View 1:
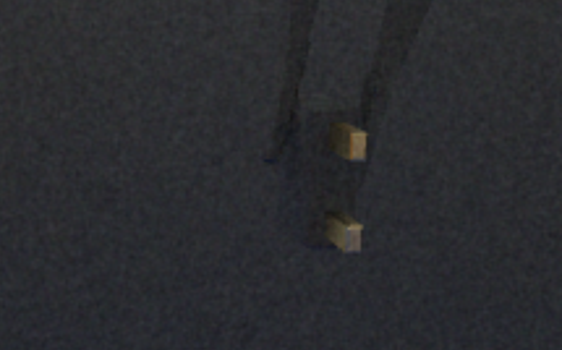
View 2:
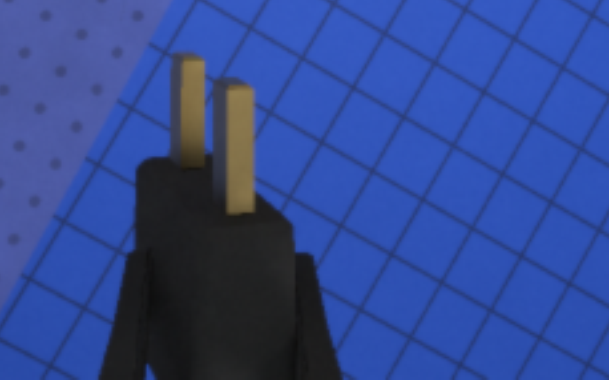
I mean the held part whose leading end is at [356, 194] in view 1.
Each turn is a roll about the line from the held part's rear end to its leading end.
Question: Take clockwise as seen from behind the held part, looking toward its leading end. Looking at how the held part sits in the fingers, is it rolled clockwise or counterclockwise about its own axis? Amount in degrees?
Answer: clockwise, 19°
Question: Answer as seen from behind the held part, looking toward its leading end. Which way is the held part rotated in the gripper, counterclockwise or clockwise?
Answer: clockwise
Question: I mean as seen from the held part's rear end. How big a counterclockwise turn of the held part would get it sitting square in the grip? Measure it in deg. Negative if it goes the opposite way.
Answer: 19
